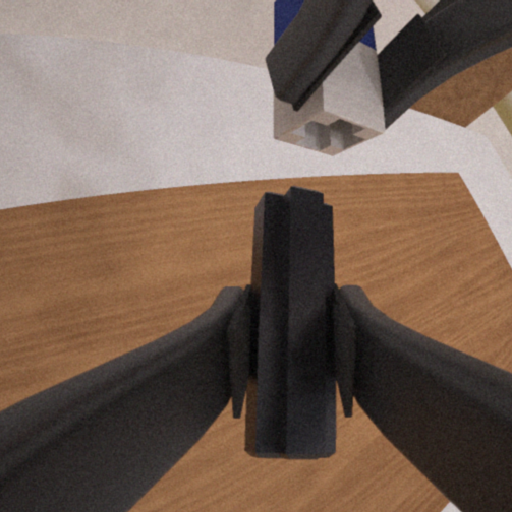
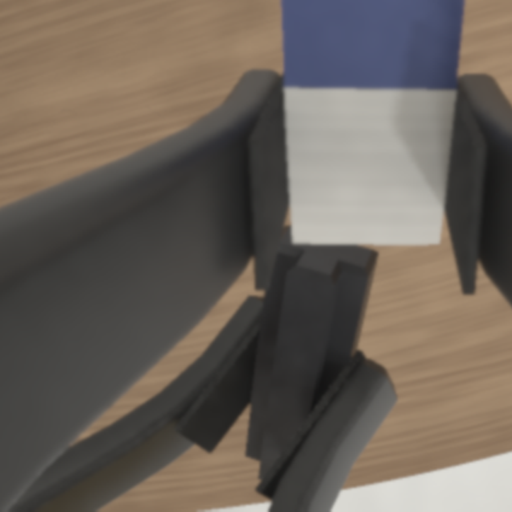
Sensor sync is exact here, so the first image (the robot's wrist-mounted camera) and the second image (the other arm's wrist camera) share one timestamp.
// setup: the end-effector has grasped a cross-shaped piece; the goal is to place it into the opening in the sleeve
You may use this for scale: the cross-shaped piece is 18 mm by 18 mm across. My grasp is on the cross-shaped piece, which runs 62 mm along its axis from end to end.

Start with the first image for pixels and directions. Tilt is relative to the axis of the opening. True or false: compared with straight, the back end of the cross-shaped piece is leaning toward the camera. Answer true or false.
true
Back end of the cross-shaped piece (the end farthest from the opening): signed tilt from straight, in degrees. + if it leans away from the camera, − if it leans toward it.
-13°
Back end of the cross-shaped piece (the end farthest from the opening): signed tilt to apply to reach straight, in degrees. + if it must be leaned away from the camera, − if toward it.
13°
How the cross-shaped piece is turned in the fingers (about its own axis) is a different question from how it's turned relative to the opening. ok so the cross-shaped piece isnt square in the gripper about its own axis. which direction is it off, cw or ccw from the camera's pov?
cw
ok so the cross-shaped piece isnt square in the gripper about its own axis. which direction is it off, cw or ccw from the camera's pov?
cw
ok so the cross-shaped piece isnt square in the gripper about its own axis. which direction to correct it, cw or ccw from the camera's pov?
ccw
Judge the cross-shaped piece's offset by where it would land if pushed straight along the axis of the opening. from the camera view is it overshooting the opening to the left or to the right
to the left
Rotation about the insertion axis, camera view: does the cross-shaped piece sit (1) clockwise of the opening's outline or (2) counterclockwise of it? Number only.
2
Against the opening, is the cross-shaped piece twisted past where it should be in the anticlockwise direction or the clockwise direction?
anticlockwise
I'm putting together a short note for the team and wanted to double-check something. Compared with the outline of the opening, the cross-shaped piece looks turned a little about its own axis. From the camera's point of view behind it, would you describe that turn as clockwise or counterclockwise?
Counterclockwise
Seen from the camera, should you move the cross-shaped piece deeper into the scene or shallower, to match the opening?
Shallower
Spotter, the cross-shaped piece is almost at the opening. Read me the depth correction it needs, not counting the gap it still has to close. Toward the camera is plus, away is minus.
+1.5 mm
